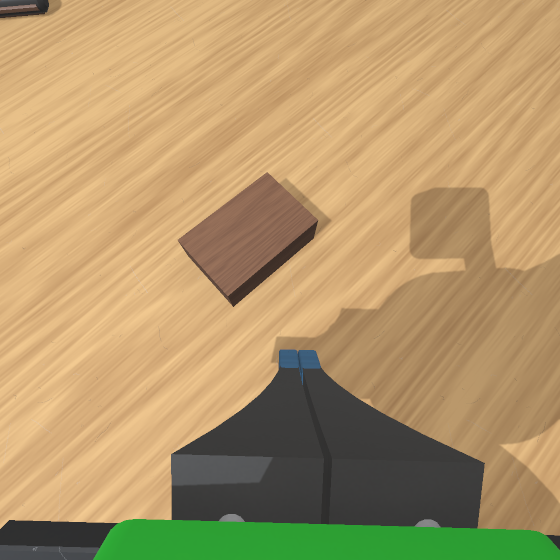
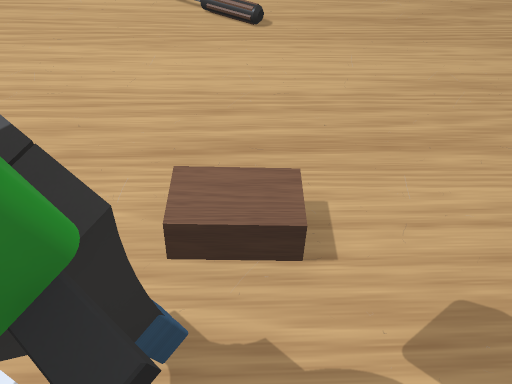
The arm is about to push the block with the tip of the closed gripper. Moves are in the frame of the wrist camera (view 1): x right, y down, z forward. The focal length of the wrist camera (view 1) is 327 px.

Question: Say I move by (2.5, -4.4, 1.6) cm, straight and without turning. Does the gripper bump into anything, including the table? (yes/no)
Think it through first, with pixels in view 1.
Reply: Path of the gripper's tip: (297, 363) to (341, 274)
Height above the table: 1.0 cm to 0.8 cm
Nothing is in the way.
Answer: no

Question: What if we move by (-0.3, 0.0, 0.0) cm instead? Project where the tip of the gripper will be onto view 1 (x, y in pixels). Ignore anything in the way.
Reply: (290, 363)

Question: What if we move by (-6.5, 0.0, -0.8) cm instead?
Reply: (158, 368)
